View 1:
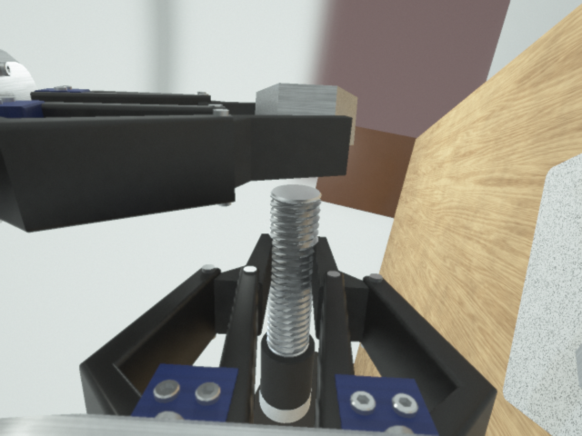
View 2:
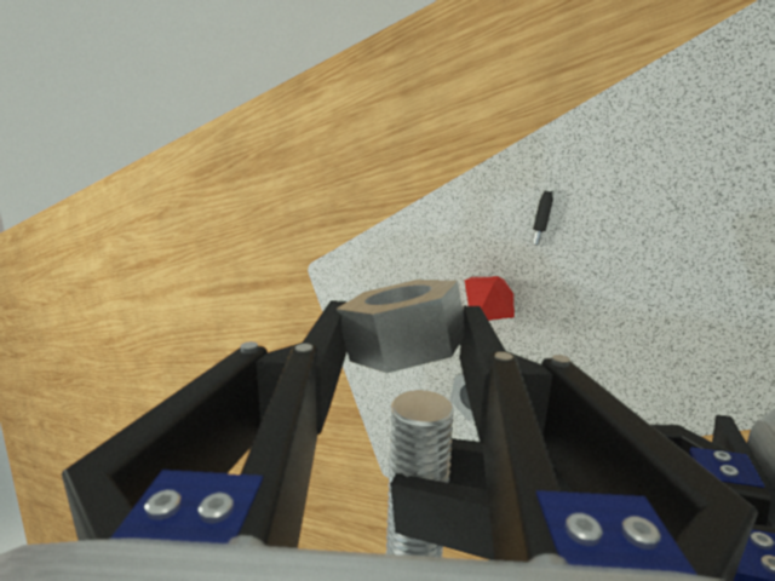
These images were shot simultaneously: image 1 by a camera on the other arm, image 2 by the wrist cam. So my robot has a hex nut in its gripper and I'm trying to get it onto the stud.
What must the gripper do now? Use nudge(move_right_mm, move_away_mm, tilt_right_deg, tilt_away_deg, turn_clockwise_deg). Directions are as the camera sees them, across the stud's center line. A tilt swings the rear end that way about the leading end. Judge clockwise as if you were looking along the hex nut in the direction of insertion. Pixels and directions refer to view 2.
nudge(5.9, -4.2, 13, -5, 0)
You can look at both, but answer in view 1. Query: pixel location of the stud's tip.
[296, 191]
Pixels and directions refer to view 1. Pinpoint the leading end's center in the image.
[303, 142]
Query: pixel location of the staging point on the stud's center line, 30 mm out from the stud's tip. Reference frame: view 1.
[299, 123]
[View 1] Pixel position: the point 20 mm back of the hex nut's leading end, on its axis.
[306, 95]
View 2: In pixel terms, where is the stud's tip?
[422, 404]
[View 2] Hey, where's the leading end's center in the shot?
[409, 347]
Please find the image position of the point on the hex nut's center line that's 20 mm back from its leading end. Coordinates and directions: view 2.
[398, 295]
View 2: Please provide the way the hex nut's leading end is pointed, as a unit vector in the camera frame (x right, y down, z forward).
[0.21, 0.95, 0.22]
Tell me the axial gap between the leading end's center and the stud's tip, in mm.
20.8 mm
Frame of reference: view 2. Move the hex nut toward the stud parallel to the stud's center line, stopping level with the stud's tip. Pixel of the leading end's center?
[406, 397]
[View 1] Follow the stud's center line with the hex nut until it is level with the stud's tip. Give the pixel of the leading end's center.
[301, 187]
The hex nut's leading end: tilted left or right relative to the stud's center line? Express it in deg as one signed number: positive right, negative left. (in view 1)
0
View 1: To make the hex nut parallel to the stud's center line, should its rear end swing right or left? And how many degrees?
0°
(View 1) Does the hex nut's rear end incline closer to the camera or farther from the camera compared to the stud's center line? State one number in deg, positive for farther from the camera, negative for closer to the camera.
14
